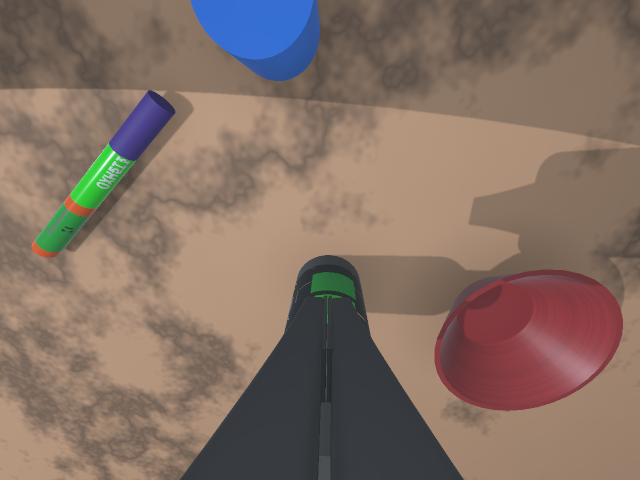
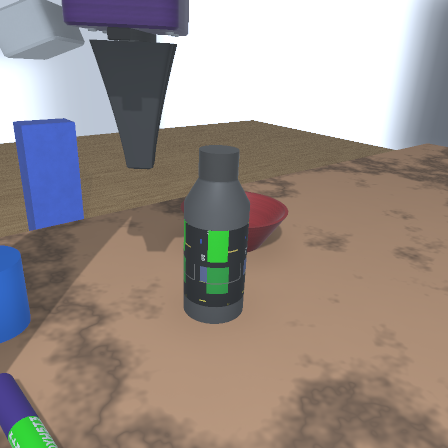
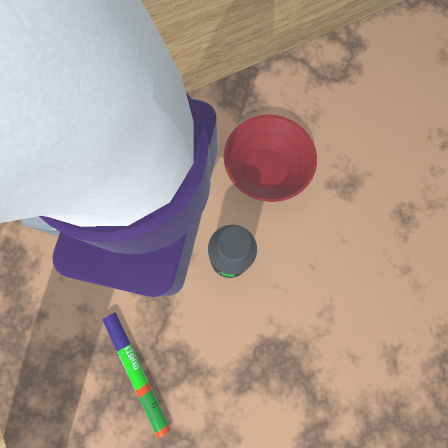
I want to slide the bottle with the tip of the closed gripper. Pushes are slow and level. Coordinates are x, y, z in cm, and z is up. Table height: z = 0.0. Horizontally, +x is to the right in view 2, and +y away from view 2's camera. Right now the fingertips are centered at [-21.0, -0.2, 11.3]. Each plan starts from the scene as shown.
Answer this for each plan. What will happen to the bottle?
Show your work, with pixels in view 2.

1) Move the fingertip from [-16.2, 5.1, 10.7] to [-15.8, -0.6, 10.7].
Center of mass: [215, 244]
Path: [212, 160] to [216, 180]
The push is 10.7 cm up, and the edge of the base is 2.4 cm past the center of mass.
Tipping takes table friction over about 0.2, and most tables have more.
Answer: It starts to tip over.

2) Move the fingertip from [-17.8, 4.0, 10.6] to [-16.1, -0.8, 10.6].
Center of mass: [215, 244]
Path: [192, 162] to [211, 181]
The push is 10.6 cm up, and the edge of the base is 2.4 cm past the center of mass.
Tipping takes table friction over about 0.2, and most tables have more.
Answer: It starts to tip over.
